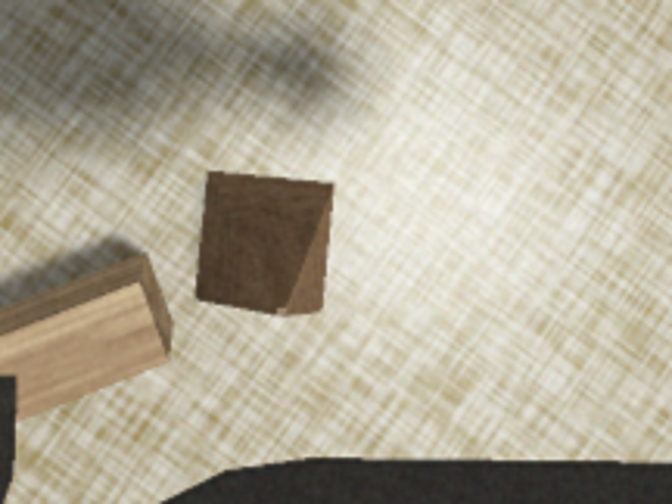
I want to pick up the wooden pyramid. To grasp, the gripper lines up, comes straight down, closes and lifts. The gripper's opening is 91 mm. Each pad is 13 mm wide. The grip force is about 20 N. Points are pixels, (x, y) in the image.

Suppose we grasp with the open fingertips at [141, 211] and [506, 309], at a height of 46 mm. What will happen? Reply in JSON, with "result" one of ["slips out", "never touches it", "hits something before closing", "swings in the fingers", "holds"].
{"result": "holds"}
